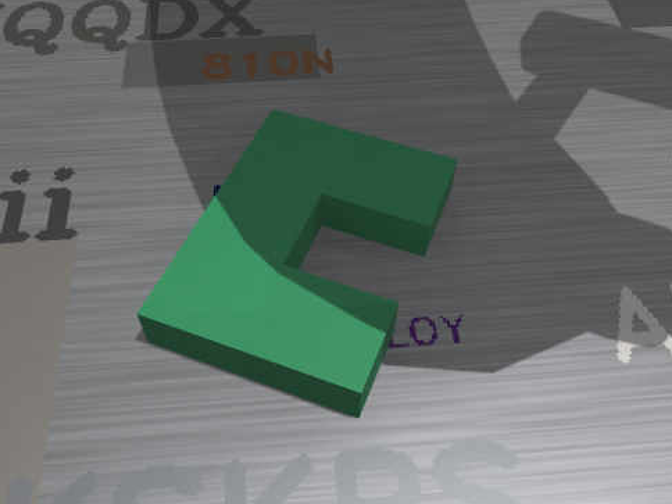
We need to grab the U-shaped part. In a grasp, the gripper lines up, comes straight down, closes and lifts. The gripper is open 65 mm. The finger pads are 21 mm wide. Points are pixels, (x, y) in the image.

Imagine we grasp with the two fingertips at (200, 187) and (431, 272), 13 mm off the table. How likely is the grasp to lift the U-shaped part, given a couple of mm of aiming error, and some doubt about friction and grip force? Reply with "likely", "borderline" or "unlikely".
borderline
